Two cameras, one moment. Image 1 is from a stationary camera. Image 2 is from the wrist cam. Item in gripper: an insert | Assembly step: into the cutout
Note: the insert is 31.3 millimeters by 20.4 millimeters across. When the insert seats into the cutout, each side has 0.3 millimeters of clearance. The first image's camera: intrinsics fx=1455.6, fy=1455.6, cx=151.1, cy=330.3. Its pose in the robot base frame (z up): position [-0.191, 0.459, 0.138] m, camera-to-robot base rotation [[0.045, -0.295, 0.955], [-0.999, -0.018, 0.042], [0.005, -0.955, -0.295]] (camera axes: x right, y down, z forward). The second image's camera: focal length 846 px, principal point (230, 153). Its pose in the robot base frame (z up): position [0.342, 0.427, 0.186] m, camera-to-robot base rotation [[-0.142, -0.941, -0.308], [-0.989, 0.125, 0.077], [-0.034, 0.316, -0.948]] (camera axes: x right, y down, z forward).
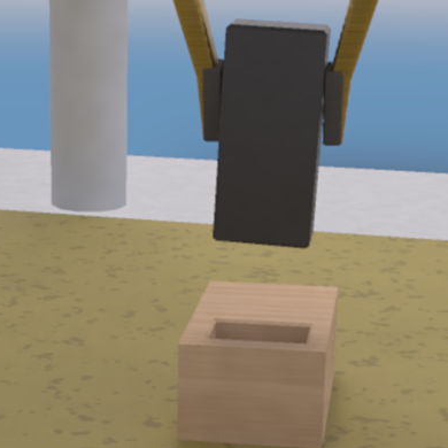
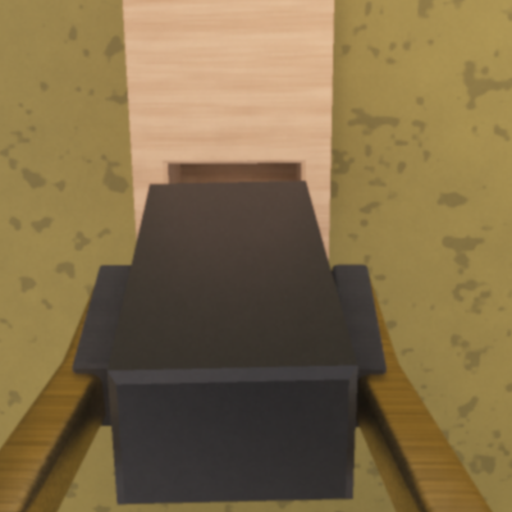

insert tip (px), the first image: (263, 238)
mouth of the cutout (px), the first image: (259, 330)
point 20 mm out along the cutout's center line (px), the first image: (261, 271)
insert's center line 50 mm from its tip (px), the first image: (274, 85)
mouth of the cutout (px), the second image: (234, 205)
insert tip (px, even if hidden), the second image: (228, 227)
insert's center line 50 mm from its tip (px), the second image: (232, 360)
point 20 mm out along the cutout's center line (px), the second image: (232, 240)
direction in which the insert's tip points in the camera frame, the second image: [-0.01, -0.32, 0.95]
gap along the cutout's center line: 29 mm
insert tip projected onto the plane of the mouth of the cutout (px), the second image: (233, 177)
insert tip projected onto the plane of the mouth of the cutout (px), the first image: (260, 324)
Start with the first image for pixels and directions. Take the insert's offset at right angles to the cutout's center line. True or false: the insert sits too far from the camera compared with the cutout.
True
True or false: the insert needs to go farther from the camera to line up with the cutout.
False
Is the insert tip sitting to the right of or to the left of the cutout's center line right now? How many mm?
0 mm
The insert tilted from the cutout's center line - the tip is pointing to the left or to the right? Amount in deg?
left, 3°
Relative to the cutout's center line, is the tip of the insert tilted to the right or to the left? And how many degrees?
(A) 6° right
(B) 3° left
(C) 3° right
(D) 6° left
B
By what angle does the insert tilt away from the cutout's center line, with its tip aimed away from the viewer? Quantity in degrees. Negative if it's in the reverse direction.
0
